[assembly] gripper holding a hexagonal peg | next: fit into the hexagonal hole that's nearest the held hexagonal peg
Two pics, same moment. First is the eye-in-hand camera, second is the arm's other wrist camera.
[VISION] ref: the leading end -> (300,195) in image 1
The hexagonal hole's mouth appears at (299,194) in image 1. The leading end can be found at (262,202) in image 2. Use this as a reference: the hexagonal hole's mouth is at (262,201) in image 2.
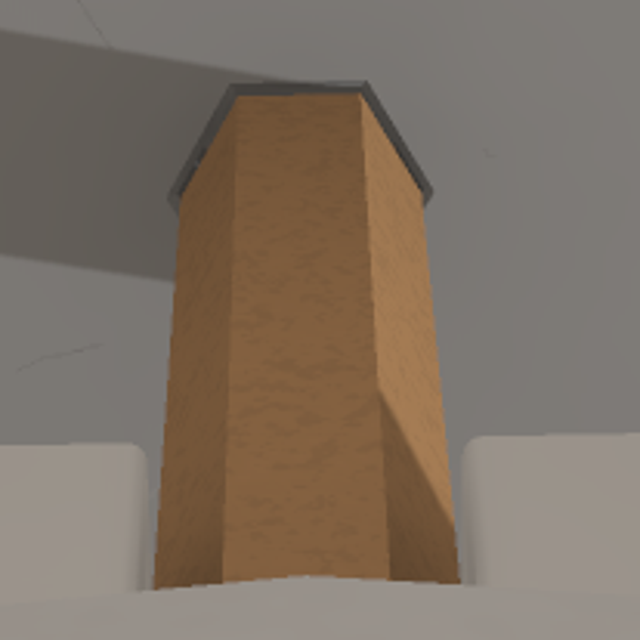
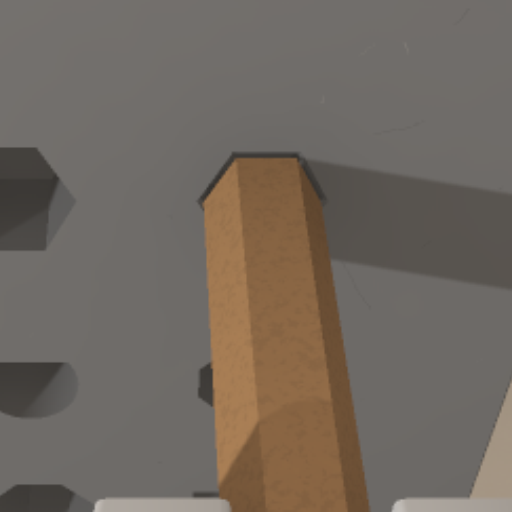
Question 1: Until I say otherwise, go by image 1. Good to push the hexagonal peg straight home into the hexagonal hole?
Yes. It's lined up and straight, so guide it straight in.
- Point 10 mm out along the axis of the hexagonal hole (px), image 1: (300,269)
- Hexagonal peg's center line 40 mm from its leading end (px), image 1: (305,549)
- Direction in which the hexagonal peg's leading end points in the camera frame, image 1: [0.03, -0.52, 0.85]
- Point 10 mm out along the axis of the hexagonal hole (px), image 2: (269,263)
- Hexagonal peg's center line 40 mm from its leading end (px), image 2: (294,502)
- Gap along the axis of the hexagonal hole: 0 mm
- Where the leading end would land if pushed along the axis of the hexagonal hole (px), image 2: (262,201)
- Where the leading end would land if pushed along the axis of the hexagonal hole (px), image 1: (300,194)
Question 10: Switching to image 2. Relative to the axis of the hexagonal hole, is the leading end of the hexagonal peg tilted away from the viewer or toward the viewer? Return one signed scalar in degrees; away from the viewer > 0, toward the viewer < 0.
0
